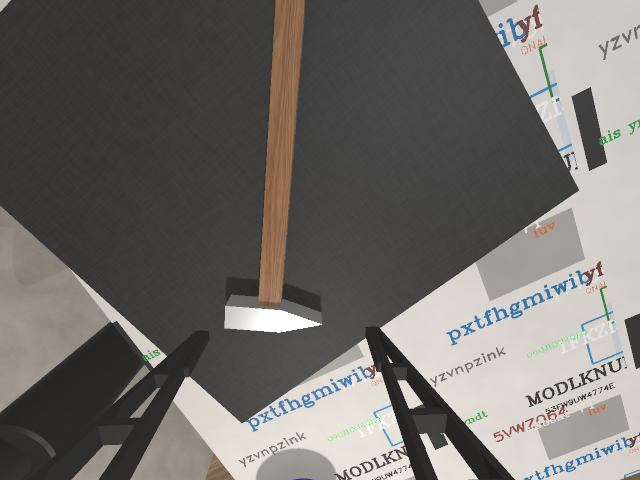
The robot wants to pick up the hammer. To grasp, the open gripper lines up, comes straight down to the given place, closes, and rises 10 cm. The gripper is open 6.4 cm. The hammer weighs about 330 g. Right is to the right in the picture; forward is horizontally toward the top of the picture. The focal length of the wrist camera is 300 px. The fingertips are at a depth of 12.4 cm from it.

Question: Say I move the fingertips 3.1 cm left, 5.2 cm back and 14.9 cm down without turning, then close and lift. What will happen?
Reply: It's held firmly, and lifts cleanly.

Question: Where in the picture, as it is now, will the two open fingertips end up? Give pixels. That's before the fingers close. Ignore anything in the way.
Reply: (233, 293) and (302, 291)

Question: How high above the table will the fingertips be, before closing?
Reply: 1.0 cm

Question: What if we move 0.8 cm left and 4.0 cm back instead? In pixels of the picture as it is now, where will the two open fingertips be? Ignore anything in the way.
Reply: (200, 414) and (343, 409)

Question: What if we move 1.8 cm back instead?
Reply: (213, 371) and (363, 367)

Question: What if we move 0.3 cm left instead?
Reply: (202, 335) and (357, 331)

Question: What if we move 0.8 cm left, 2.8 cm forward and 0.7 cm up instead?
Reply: (174, 279) and (350, 275)

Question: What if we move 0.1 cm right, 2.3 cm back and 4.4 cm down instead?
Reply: (239, 325) and (350, 323)

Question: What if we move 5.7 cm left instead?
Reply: (66, 337) and (226, 333)

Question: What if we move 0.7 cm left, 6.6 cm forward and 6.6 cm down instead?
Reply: (223, 165) and (336, 164)
